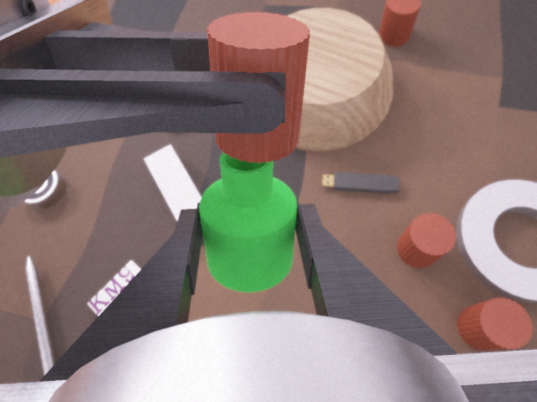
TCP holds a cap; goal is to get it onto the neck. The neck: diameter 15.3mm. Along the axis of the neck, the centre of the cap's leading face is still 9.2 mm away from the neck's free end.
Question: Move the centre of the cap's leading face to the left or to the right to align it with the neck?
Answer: left
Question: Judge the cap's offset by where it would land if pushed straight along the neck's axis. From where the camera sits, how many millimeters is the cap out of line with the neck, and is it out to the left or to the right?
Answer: 3 mm, to the right
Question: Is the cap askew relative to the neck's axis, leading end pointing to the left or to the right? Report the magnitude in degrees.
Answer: left, 1.2°
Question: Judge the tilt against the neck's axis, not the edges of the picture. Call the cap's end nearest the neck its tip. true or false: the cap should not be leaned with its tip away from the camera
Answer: true
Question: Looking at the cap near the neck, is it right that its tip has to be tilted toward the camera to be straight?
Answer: Yes
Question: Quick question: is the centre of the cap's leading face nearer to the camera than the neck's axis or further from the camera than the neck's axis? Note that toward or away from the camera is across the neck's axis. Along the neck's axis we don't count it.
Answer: nearer
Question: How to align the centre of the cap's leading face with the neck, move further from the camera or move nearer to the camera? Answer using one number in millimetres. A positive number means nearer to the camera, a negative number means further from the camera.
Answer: -4
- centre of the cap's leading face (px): (257, 137)
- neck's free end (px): (246, 157)
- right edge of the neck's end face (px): (273, 157)
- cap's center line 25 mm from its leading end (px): (258, 41)
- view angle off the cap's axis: 56.0°
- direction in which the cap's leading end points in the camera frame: [-0.03, 0.72, 0.69]
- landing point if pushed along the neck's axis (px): (257, 165)
